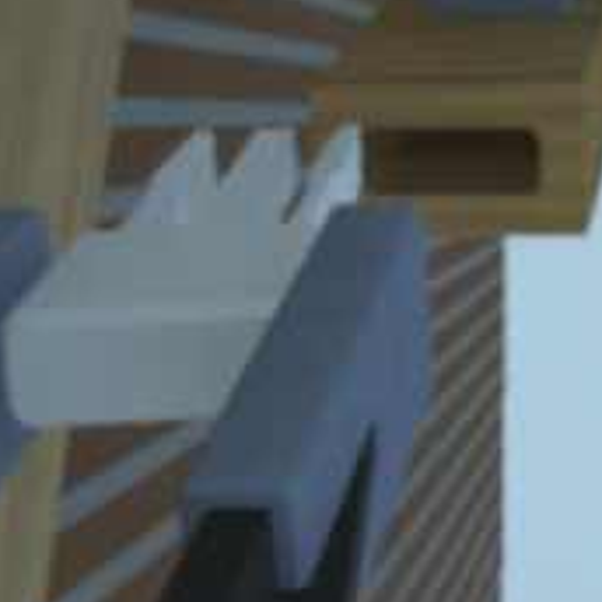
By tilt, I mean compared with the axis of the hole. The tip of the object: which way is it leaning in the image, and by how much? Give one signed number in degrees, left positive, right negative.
5°

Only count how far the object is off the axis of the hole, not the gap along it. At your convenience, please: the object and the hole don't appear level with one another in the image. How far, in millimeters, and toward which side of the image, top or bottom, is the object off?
Toward the top, 4 mm

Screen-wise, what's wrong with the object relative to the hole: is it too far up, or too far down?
It's too far up on the screen.

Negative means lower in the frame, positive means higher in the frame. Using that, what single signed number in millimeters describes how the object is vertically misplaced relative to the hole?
+4 mm

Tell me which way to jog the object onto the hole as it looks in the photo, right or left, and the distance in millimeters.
Right, 15 millimeters

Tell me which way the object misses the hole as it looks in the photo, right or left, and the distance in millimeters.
Left, 15 millimeters
